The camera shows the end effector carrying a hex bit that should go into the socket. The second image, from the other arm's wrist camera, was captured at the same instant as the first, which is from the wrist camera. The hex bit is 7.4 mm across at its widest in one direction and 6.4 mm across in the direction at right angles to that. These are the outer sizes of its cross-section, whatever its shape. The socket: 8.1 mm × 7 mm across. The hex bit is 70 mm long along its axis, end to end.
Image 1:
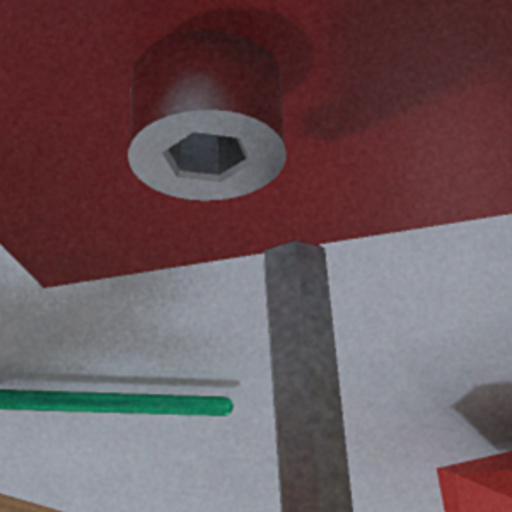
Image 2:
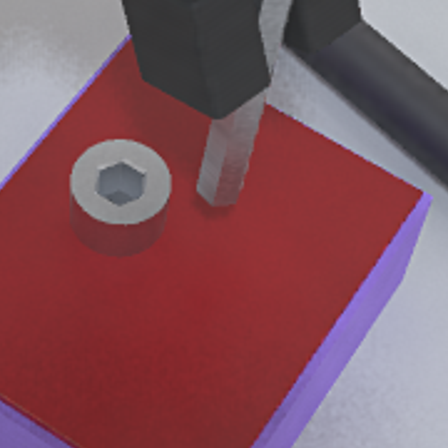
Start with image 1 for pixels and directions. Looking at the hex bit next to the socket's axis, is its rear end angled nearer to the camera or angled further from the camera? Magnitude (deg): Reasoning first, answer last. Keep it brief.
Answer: Tip at [293, 253]
20 mm back along its center line: [309, 435]
If it were straight, that would be at [305, 433]
The difference has a component of 1.9 px further from the camera
At about 3.43 px/mm, that's 1.9 / 3.43 = 0.6 mm
Its rear end leans asin(0.6 / 20) = 2° that way, so its tip points nearer to the camera
=> 2 degrees further
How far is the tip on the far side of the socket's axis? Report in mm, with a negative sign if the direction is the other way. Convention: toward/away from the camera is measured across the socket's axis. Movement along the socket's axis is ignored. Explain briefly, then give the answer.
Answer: Image 1: tip at [293, 253], socket at [207, 158]
Image 2: tip at [219, 188], socket at [121, 181]
Let g be the gap along the axis, d the offset away from image 1's camera, and s the offset to the right in image 1
s ≈ 8.5 mm
In image 1 it looks 10.4 mm out along the axis: 0.82 g + 0.57 d - 0.03 s = 10.4
In image 2 it looks 0.4 mm out along the axis: 0.54 g - 0.57 d + 0.62 s = 0.4
Solving: g = 4.3 mm, d = 12.6 mm
=> 12.6
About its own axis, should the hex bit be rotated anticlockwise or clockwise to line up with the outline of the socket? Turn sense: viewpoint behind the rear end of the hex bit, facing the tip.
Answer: anticlockwise
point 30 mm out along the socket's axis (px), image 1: [211, 454]
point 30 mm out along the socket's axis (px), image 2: [132, 68]
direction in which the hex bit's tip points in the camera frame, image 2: [-0.08, 0.58, 0.81]
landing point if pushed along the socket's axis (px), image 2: [216, 203]
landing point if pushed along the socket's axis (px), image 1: [291, 220]
